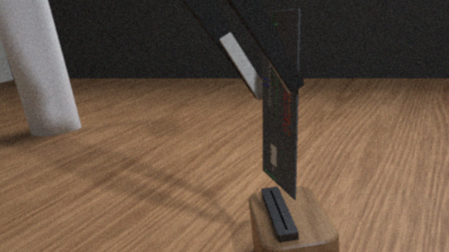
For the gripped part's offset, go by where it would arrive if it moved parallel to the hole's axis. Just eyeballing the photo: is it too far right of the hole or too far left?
It's too far right.
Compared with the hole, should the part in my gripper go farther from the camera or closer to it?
It should go farther from the camera.
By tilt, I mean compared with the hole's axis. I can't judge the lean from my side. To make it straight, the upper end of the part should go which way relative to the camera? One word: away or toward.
toward
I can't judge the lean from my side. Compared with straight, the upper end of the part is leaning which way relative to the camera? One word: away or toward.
away
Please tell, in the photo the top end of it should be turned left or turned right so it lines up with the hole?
left
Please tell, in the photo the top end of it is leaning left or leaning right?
right
